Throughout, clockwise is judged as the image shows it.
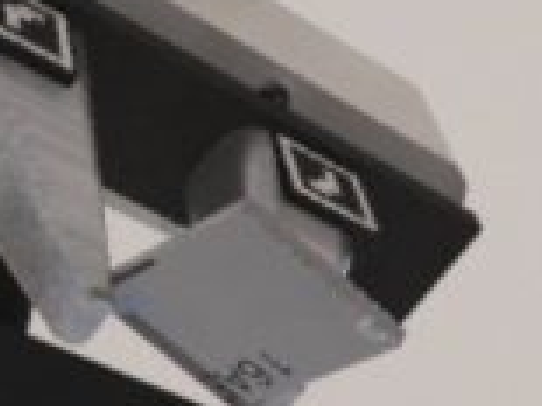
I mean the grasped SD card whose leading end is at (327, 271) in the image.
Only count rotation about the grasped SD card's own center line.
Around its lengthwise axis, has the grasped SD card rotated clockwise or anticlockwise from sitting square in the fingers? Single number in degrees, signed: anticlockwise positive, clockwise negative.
-15
